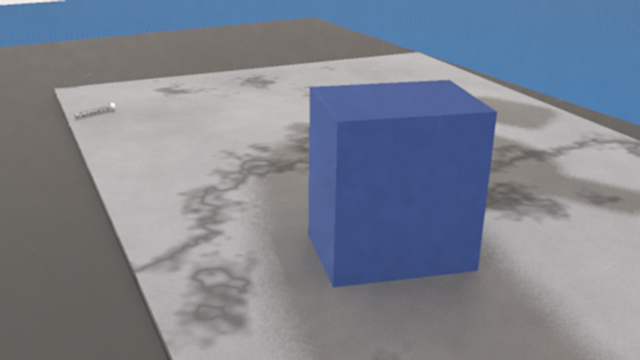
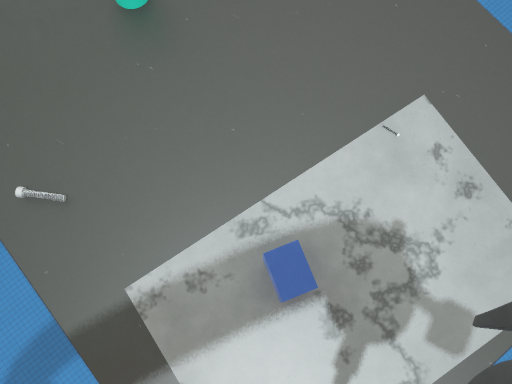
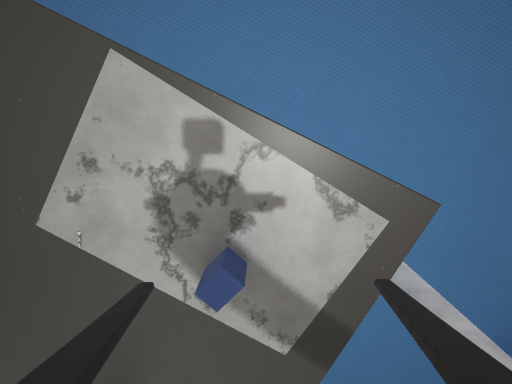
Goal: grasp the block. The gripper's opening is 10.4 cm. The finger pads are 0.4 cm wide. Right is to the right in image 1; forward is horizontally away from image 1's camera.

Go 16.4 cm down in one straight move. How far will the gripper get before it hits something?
All the way
